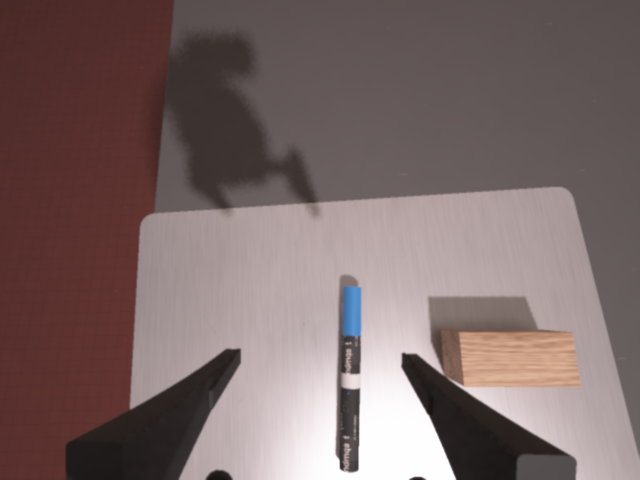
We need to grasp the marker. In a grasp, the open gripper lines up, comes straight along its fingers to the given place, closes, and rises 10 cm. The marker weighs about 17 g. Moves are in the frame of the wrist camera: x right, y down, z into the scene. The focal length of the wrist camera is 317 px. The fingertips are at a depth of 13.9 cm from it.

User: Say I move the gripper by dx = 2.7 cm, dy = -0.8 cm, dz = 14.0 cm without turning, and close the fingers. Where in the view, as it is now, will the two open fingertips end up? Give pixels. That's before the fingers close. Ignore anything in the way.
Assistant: [311, 288] and [390, 290]

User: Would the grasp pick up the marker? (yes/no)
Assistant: yes

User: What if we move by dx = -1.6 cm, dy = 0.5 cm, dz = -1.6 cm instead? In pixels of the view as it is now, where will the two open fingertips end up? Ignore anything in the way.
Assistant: [190, 383] and [371, 388]

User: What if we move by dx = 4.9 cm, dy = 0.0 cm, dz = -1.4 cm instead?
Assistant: [355, 368] and [534, 373]

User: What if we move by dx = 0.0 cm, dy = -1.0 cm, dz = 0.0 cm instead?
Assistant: [241, 332] and [401, 336]

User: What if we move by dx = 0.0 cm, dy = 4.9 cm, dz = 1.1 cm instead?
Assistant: [247, 450] and [395, 455]
